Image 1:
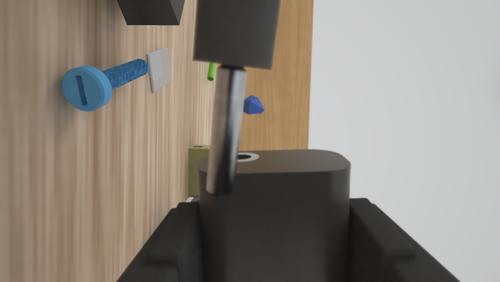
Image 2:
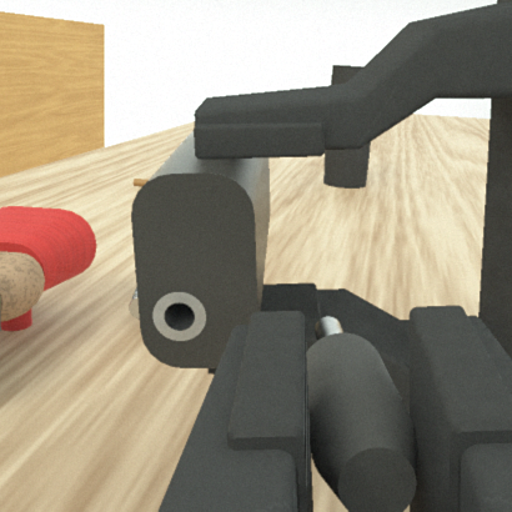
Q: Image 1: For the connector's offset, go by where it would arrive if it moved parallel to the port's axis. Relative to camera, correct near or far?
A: Far
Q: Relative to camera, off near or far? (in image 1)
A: Near
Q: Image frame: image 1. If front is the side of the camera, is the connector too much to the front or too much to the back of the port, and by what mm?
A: Too much to the front, 22 mm.
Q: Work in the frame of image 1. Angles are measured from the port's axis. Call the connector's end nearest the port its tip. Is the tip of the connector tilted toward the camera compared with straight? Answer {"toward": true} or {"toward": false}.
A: {"toward": false}
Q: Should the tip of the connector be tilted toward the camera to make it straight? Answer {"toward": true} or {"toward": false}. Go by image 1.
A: {"toward": true}
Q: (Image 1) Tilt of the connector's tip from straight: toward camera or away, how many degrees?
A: Away, 3°
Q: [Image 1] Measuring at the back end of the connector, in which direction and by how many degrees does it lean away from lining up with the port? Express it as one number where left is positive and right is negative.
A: -8°
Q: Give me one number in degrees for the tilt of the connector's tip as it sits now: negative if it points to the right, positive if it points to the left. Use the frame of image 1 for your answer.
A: +8°
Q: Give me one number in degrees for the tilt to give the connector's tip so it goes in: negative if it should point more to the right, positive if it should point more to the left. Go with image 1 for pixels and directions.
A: -8°
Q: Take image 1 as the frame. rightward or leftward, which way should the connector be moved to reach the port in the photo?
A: rightward
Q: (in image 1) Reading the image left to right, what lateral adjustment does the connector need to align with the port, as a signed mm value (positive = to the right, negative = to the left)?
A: +4 mm
